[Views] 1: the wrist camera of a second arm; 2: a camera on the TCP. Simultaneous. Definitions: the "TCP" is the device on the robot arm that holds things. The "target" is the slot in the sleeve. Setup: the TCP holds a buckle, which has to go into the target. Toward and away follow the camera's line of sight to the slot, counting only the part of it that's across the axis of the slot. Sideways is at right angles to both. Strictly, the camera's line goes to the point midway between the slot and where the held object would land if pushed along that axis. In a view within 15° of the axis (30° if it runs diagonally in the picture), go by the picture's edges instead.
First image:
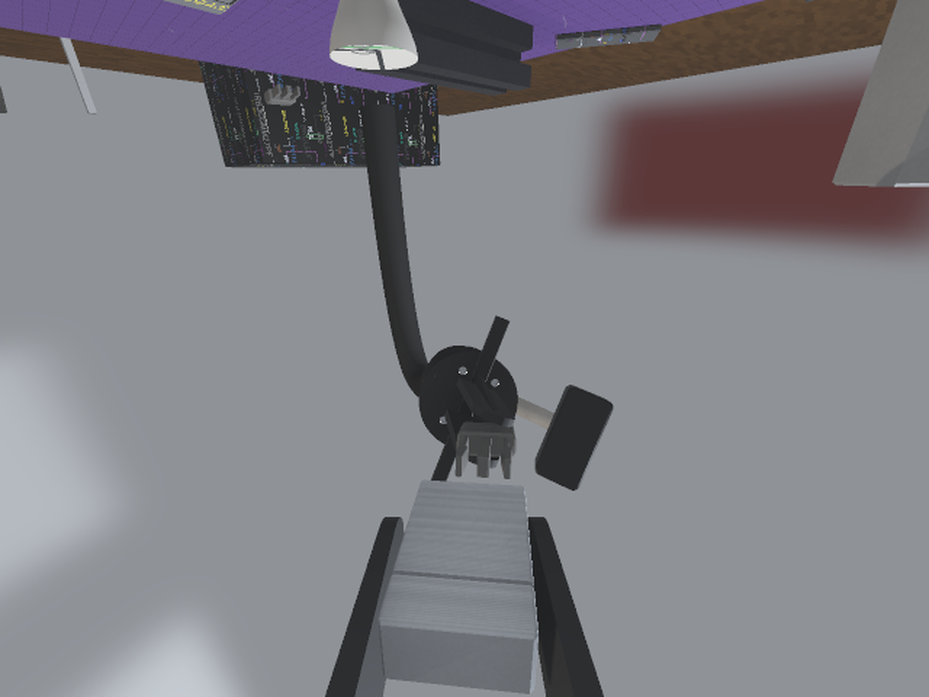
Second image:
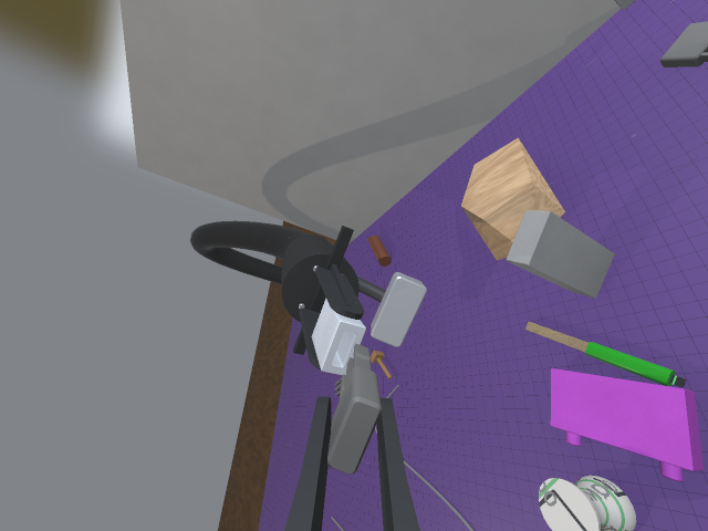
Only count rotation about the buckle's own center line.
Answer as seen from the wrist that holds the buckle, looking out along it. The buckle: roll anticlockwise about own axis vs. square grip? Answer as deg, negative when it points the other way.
-20
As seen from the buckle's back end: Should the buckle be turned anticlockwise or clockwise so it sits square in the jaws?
Anticlockwise
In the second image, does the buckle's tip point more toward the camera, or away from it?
Away
